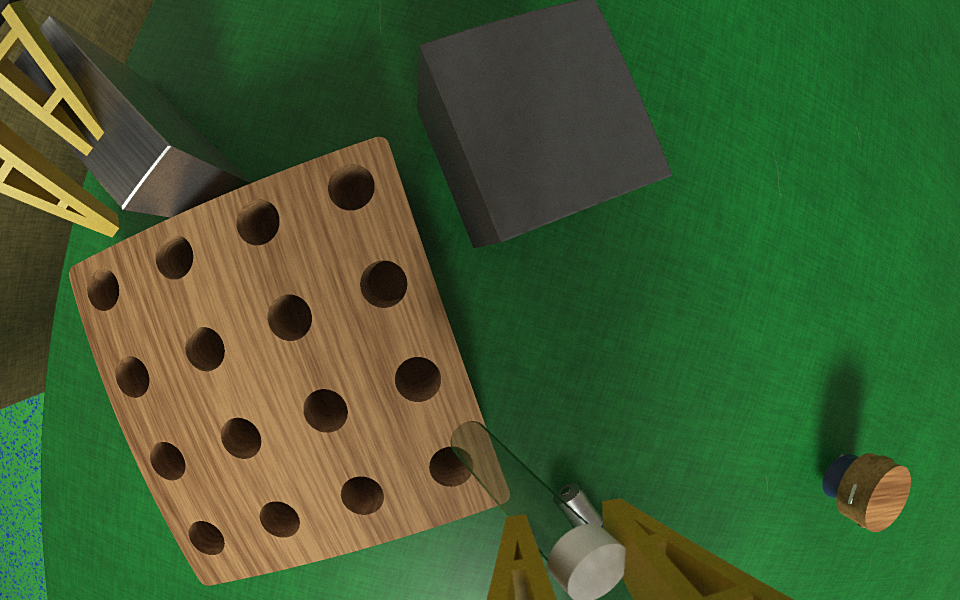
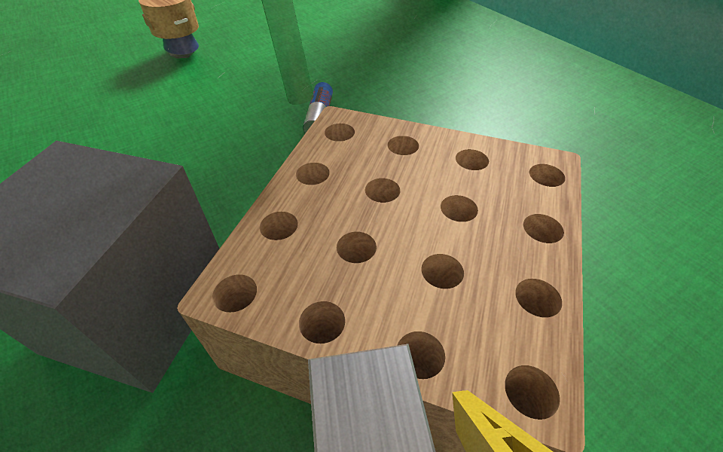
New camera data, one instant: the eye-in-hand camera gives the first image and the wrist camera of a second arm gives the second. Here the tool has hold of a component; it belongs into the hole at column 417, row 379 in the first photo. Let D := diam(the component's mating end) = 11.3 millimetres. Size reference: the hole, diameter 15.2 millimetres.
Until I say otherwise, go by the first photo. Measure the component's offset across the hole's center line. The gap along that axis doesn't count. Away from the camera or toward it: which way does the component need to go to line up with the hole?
toward

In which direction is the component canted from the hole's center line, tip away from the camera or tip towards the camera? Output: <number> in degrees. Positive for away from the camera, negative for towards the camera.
-8

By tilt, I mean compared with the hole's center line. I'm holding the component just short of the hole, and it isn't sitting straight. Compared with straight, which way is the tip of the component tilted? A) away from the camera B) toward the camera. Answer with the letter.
B

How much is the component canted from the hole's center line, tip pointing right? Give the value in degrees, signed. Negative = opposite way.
-14

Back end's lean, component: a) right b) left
a

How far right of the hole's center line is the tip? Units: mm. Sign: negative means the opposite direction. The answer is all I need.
11.6
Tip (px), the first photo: (468, 437)
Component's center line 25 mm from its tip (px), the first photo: (506, 478)
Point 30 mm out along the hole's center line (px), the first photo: (418, 404)
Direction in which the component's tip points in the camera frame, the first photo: [-0.39, -0.17, 0.91]
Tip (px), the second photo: (301, 100)
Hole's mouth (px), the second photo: (312, 173)
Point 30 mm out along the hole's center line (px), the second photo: (305, 115)
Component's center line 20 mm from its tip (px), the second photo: (289, 51)
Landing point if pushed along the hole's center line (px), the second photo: (307, 149)
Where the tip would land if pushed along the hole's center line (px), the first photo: (459, 411)

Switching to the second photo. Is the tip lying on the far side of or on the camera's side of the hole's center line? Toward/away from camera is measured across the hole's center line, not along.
Far side

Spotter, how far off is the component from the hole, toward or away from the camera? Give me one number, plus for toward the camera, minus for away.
-17.7 mm
